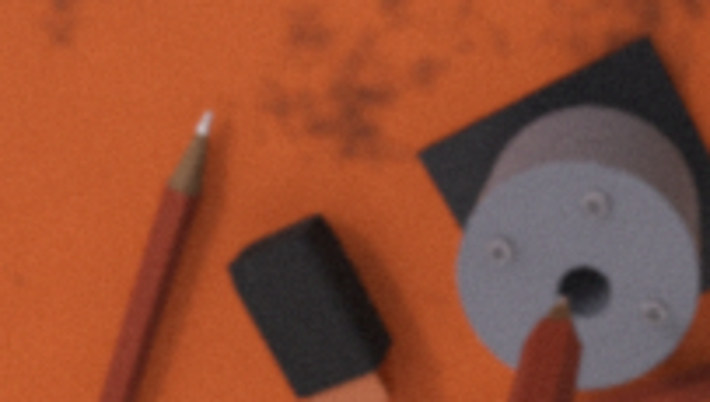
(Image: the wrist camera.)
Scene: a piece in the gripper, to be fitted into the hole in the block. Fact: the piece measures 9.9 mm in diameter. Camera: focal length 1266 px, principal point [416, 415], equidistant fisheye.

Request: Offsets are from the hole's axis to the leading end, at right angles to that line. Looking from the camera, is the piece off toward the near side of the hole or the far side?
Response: Near side
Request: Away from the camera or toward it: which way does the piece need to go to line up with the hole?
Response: away
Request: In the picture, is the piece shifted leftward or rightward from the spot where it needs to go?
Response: It's shifted leftward.
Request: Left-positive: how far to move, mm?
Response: -3.5 mm
